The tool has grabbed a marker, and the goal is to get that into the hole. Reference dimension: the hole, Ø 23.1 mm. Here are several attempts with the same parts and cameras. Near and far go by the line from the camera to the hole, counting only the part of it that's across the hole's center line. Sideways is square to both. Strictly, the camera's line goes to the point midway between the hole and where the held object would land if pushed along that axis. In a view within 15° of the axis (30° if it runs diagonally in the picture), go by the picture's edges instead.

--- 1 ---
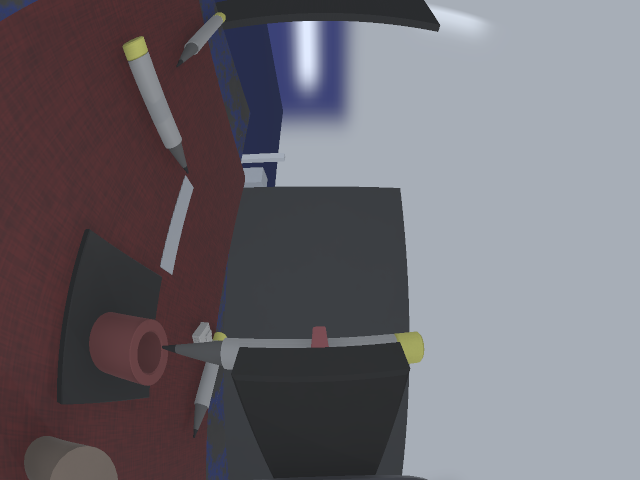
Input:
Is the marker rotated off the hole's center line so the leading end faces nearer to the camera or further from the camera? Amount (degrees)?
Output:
1° nearer
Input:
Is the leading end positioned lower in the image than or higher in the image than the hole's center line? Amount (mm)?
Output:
4.2 mm higher
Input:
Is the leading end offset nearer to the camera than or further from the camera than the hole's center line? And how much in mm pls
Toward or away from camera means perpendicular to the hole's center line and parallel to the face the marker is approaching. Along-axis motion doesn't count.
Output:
4.6 mm nearer
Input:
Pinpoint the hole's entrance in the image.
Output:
(151, 352)
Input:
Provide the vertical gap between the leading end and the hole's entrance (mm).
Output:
10.2

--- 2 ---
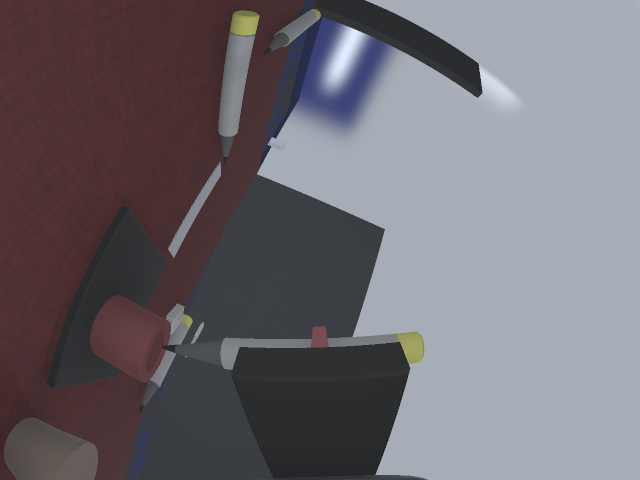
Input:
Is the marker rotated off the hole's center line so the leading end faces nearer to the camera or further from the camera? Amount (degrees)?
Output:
19° further
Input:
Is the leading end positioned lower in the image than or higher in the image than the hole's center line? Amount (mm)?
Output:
3.8 mm higher
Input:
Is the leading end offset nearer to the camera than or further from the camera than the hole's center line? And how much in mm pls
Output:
4.6 mm nearer
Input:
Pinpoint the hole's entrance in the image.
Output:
(156, 352)
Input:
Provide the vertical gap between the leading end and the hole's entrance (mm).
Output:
3.1

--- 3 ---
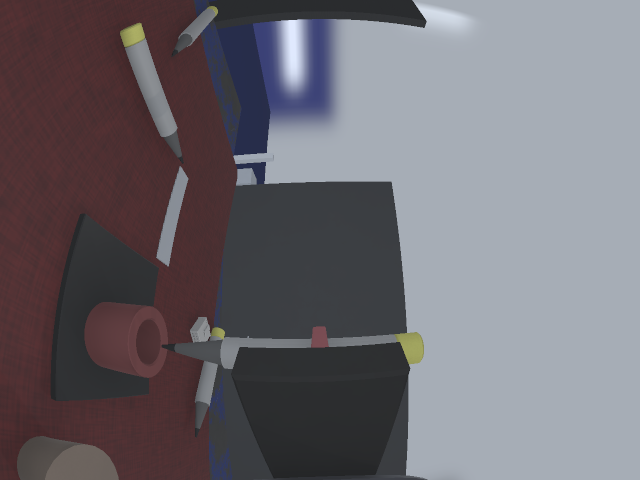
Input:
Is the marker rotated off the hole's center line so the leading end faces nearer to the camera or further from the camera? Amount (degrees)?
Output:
0°
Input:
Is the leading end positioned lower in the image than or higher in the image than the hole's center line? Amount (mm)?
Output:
1.1 mm lower
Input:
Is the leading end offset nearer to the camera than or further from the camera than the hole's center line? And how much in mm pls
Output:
3.5 mm further
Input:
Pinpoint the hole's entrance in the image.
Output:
(150, 342)
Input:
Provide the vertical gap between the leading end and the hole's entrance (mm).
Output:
5.2
